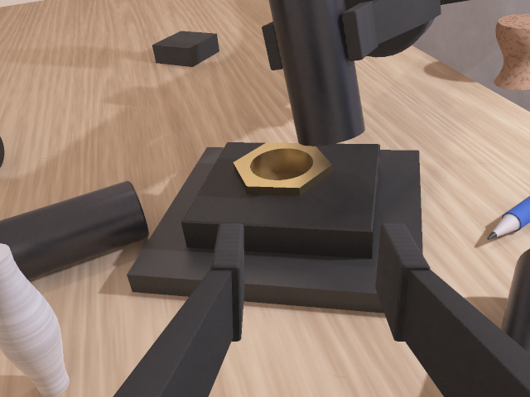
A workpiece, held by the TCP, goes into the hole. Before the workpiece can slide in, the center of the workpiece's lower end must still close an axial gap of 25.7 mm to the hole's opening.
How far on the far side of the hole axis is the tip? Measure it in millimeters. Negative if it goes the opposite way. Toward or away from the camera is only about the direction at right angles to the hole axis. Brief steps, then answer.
Tip at [331, 134], hole at [281, 163]
Gap along the axis ≈ 25.7 mm
Pushed straight in, it lands at [332, 172]
Its miss has a component of 12.7 px toward the camera
Scale that way ≈ 0.81 px/mm
Offset = 12.7 / 0.81 = 15.7 mm
Answer: -15.7
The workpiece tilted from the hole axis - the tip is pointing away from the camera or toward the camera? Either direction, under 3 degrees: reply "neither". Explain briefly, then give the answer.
If it were straight, the workpiece would be seen about 63° from end-on
It's seen about 75° from end-on
Its top leans 75 - 63 = 12° away from the camera, so its tip points toward the camera
Answer: Toward
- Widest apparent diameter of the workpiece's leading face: 68 px
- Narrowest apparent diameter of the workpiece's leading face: 18 px
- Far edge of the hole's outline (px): [281, 148]
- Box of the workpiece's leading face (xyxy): [298, 124, 365, 146]
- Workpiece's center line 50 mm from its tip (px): [315, 47]
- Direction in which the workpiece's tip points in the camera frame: [0.22, 0.91, 0.35]
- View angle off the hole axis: 60 degrees
